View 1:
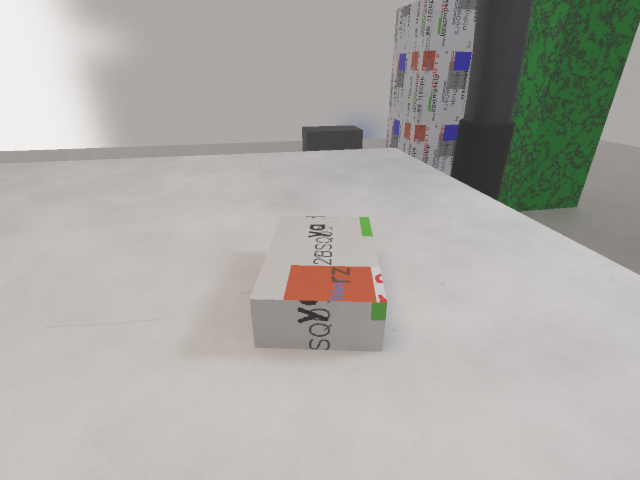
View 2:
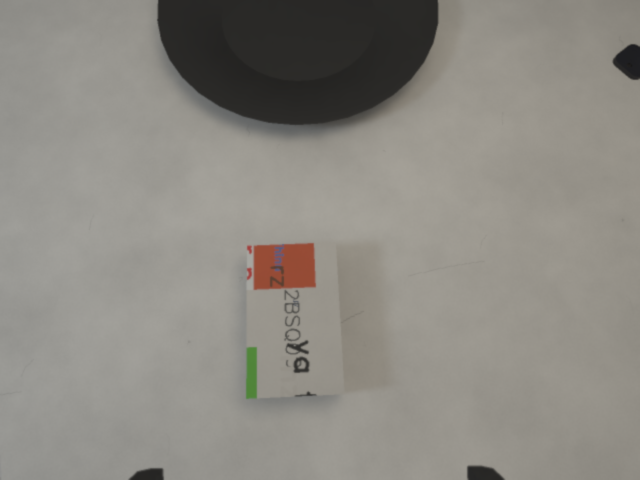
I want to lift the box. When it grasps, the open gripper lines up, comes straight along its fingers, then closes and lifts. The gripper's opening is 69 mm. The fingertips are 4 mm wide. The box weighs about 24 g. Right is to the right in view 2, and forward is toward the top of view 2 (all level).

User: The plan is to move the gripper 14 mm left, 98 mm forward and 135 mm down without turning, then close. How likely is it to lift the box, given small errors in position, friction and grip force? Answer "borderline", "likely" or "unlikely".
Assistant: borderline
